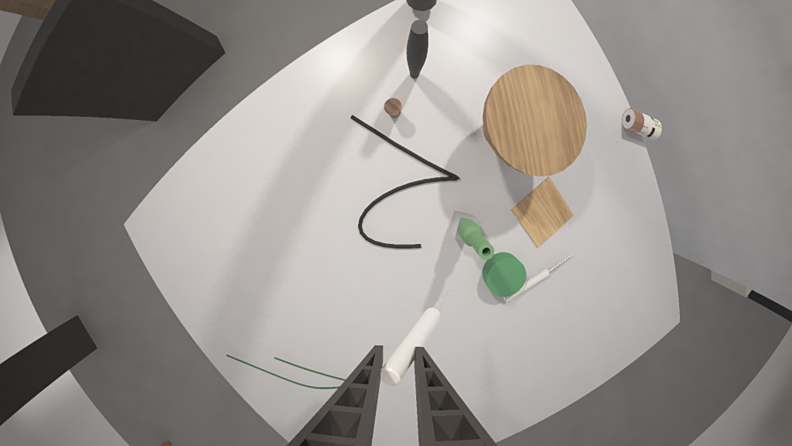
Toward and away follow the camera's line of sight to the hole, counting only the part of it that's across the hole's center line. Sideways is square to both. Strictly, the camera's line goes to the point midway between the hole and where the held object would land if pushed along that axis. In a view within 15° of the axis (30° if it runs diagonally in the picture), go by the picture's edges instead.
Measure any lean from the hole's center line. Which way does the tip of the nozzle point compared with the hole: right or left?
Right
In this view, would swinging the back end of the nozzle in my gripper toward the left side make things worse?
Yes
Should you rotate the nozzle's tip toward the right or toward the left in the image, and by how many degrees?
Toward the left, 16°
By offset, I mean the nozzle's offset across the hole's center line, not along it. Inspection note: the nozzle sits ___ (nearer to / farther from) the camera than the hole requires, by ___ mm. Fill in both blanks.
Farther from, 2 mm
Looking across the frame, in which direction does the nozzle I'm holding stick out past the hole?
To the left.
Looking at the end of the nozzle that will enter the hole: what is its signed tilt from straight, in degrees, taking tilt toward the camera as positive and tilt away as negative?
-13°
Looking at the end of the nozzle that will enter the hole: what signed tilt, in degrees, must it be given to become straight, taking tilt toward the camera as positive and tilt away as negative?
13°
